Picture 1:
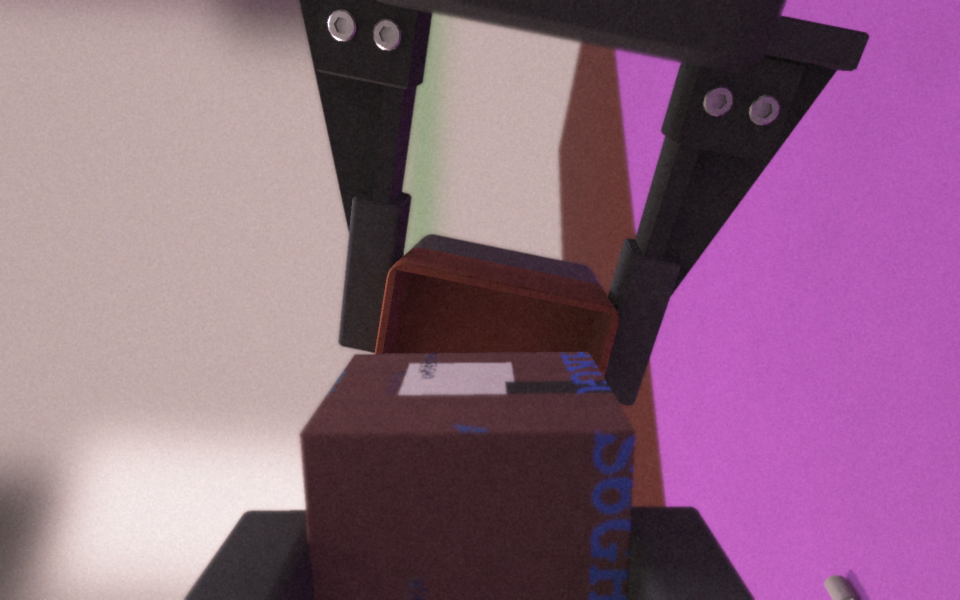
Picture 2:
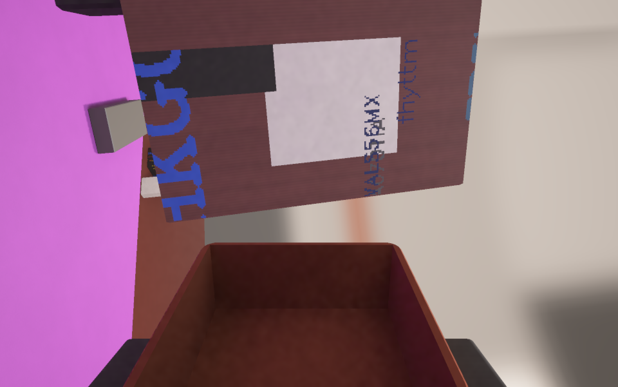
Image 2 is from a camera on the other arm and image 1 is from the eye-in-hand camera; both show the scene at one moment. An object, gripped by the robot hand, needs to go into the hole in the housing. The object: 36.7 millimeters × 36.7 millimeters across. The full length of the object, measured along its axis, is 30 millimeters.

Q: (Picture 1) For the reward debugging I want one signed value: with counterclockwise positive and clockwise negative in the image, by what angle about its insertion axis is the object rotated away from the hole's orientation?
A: 12°

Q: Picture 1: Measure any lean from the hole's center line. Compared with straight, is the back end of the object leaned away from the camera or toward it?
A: Toward the camera

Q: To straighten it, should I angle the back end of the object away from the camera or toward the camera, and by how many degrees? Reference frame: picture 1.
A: Away from the camera, 3 degrees

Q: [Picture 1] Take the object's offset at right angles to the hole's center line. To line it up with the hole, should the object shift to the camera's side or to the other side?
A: the camera's side

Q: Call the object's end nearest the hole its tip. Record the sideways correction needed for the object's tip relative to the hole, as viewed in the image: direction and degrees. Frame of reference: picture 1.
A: Right, 3°
